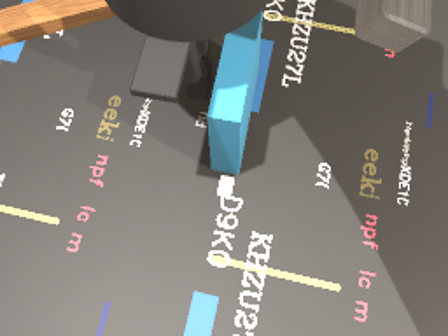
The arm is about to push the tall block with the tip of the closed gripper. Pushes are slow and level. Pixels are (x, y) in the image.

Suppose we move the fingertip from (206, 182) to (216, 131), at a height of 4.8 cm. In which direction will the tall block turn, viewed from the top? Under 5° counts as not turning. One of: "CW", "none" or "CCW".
none
